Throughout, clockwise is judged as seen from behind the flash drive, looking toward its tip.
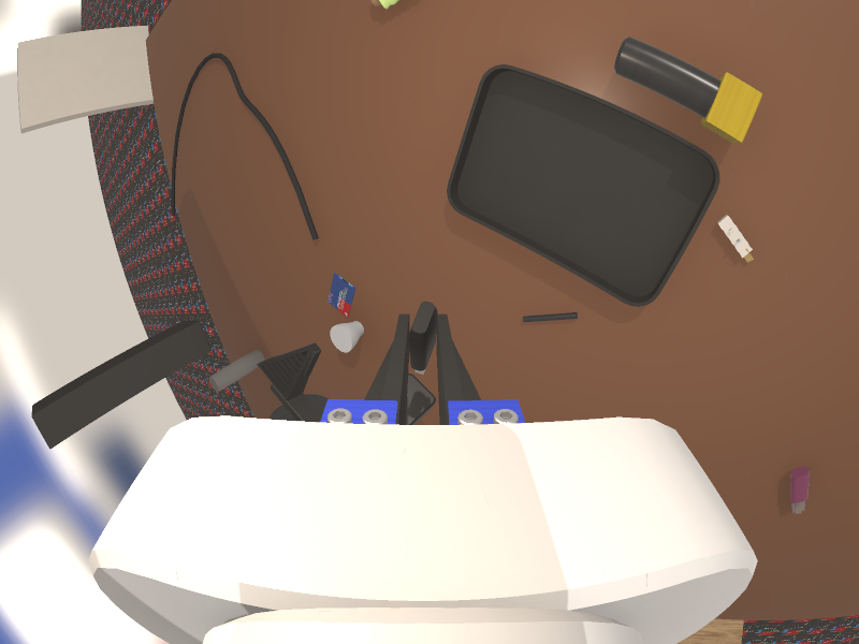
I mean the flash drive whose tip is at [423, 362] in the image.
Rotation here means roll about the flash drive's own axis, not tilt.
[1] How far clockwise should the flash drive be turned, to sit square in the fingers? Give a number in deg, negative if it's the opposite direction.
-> -19
